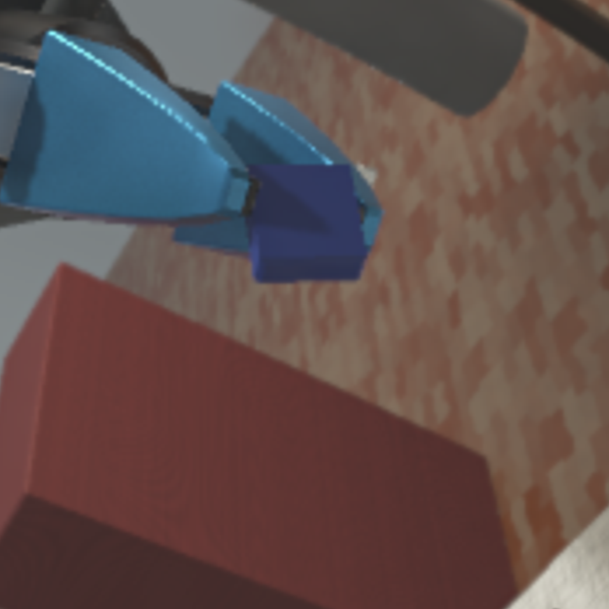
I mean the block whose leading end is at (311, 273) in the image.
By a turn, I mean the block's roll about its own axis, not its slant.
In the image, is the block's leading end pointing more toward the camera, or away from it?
Toward
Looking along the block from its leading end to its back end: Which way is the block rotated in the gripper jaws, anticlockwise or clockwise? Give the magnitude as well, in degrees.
Anticlockwise, 22°
